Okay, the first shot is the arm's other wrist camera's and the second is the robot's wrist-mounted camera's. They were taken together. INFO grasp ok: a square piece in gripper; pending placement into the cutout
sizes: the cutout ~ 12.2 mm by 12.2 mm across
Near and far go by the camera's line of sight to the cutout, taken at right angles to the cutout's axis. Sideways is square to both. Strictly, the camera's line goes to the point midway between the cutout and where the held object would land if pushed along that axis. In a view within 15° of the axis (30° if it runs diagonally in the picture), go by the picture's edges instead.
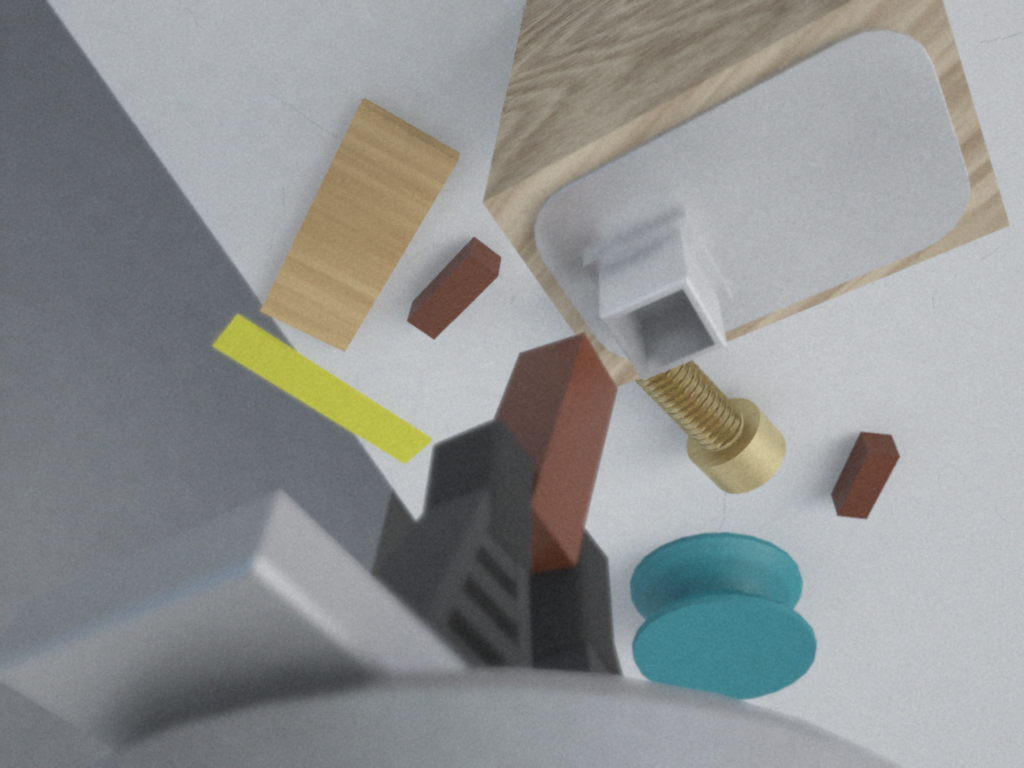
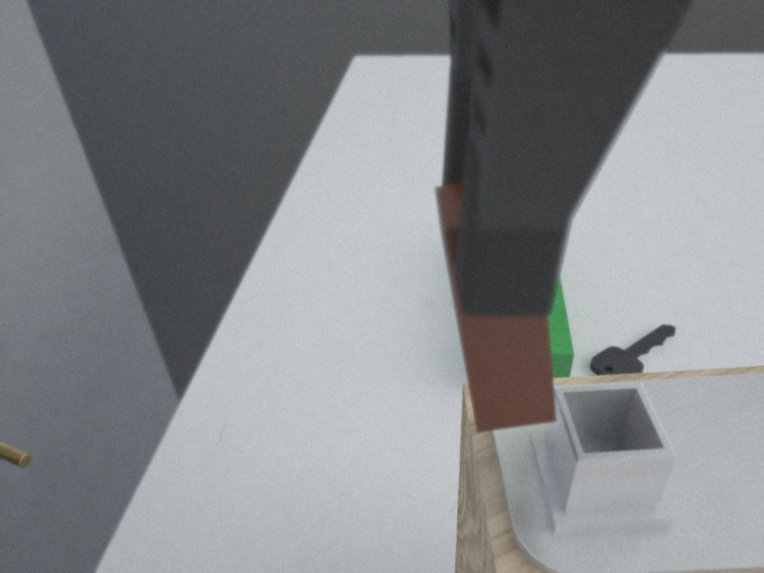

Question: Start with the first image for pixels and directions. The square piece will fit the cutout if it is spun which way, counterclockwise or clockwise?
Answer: counterclockwise
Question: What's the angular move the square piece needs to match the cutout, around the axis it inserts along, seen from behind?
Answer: 2 degrees counterclockwise
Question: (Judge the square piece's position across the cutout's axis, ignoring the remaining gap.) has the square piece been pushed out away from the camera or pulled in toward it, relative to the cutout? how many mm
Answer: pushed out away from the camera, 4.6 mm
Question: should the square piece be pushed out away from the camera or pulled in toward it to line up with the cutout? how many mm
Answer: pulled in toward the camera, 4.6 mm
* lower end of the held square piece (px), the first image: (568,370)
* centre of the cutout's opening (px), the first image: (663,332)
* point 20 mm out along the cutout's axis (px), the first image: (672,417)
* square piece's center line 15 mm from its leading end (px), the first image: (548,434)
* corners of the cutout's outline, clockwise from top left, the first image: (611,320), (682,288), (715,344), (646,373)
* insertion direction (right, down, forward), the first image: [0.08, -0.64, 0.76]
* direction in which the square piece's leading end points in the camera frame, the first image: [0.25, -0.64, 0.73]
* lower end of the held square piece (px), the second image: (510,399)
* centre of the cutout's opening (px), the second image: (611,419)
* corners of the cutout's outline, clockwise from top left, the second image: (562,392), (636,387), (664,448), (583,453)
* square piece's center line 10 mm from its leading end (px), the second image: (503,351)
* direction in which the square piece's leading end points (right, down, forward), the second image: [0.21, 0.81, 0.55]
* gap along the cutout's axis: 3.1 mm
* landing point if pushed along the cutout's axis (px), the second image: (508,411)
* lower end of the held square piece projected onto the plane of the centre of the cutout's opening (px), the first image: (569,358)
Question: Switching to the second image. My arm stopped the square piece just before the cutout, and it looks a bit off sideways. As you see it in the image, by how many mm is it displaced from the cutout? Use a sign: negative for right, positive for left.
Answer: +15.6 mm
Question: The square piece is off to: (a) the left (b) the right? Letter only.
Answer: a
